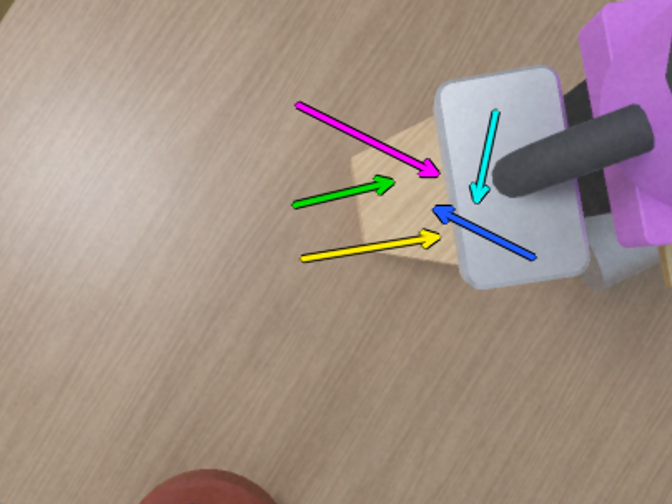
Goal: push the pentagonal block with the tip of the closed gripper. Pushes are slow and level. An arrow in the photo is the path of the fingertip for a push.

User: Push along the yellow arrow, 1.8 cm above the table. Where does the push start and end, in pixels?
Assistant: From [303, 258] to [436, 237]

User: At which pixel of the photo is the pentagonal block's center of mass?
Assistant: [419, 196]

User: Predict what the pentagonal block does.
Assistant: It slides, and turns counterclockwise by about 25° (seen from above).
